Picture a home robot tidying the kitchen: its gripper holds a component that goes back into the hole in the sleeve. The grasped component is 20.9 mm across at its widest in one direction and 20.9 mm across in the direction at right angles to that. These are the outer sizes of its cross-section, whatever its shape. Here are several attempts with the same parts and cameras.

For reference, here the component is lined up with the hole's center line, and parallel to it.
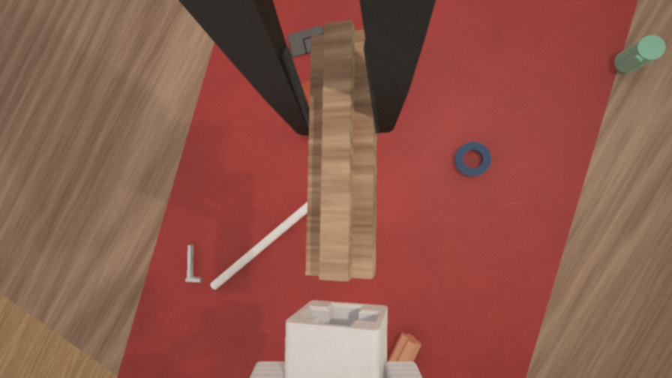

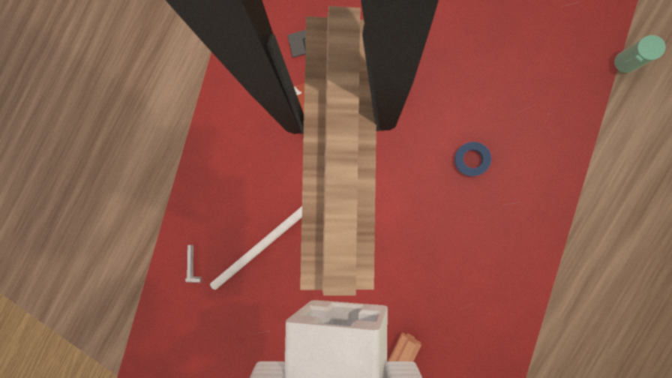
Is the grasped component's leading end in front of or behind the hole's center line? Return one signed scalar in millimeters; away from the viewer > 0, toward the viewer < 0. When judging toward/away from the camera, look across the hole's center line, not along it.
-8.5
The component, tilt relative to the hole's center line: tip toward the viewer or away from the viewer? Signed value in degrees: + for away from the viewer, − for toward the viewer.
2.1
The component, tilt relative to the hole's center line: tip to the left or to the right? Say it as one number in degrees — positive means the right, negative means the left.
-0.1
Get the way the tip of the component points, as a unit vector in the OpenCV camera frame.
[-0.02, 1.00, -0.04]

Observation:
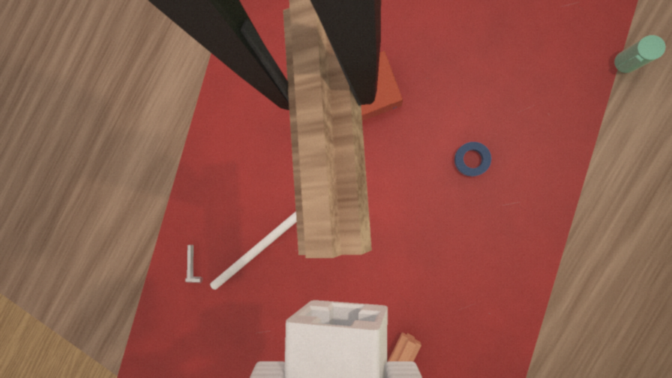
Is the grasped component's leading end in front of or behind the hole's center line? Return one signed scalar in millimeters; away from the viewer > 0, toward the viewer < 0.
-4.4
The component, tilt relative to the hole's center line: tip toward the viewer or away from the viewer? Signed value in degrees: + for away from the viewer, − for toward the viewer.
1.3
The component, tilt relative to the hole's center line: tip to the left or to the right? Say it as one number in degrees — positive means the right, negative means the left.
4.9
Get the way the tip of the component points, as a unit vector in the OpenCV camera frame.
[0.07, 1.00, -0.05]
